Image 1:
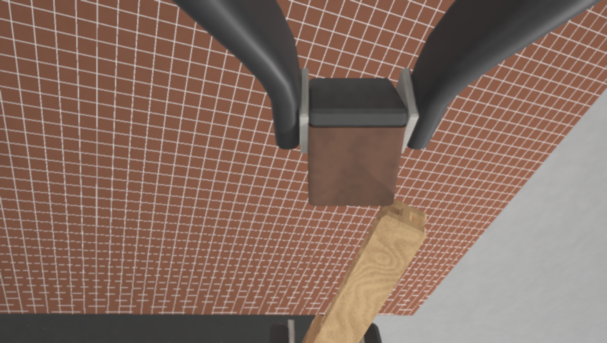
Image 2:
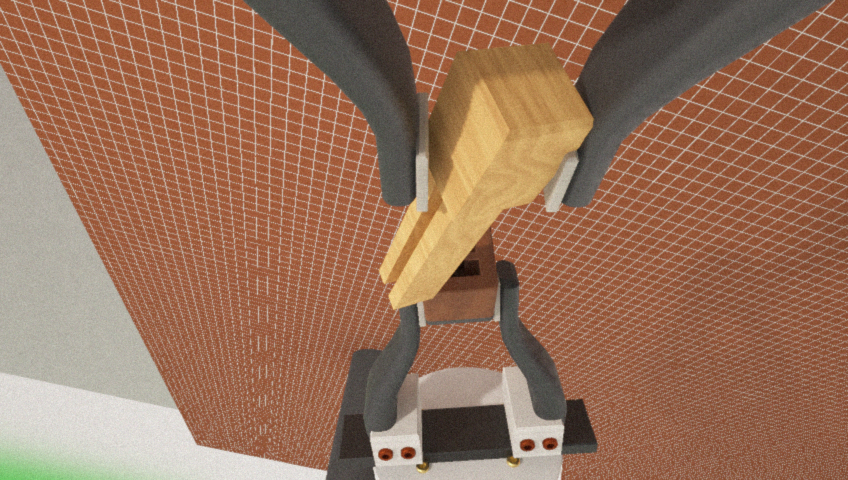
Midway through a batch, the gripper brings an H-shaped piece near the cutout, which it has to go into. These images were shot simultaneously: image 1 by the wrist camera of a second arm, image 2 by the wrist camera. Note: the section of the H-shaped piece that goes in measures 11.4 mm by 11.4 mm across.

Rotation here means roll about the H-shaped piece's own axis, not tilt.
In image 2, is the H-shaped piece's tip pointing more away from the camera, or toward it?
Away
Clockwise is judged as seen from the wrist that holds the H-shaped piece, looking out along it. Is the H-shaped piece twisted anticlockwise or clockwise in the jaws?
Anticlockwise
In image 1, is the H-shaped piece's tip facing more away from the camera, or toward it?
Toward
